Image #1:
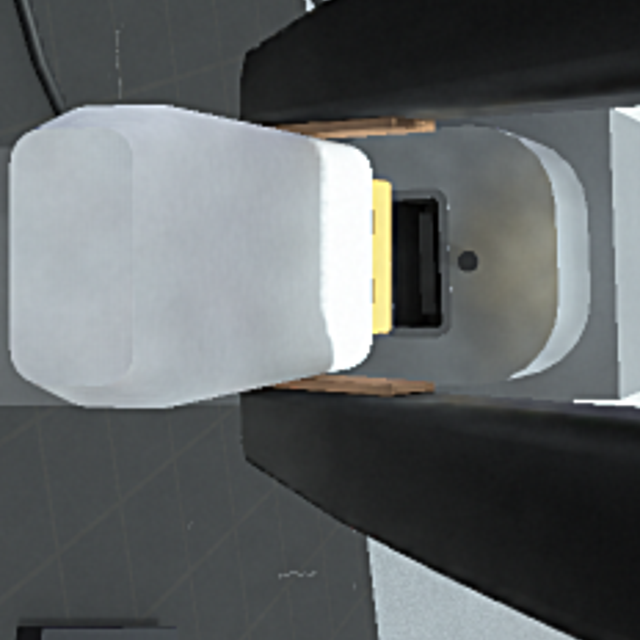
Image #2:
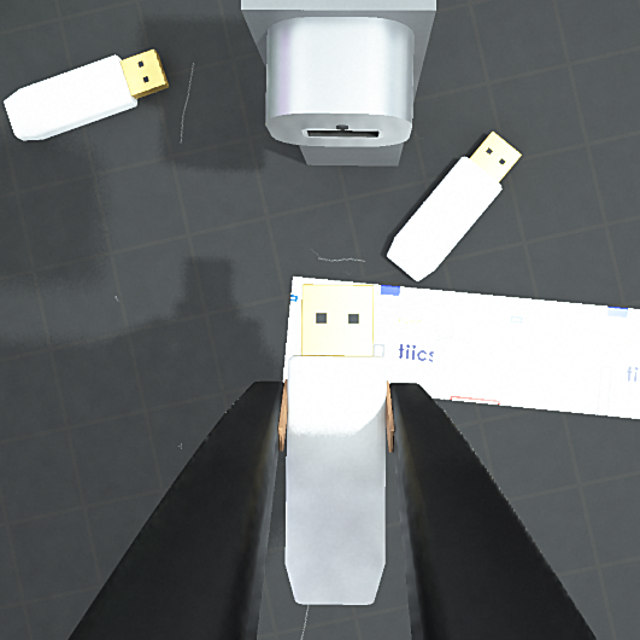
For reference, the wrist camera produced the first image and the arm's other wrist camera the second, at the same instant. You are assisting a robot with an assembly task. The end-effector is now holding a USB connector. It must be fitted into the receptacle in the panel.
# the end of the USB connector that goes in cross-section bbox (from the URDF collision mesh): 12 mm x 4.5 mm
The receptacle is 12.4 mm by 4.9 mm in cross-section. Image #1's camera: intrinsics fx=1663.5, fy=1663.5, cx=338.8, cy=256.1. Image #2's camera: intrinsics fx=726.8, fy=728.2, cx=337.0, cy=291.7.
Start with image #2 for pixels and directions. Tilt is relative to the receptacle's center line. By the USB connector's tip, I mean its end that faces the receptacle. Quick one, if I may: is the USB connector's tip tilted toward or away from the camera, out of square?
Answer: Away
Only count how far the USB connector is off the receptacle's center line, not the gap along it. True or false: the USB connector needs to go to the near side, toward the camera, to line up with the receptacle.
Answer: False
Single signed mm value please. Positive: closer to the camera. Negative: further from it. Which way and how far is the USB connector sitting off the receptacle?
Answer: 3.8
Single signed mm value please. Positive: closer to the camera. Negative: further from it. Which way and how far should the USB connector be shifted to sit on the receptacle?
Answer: -3.8
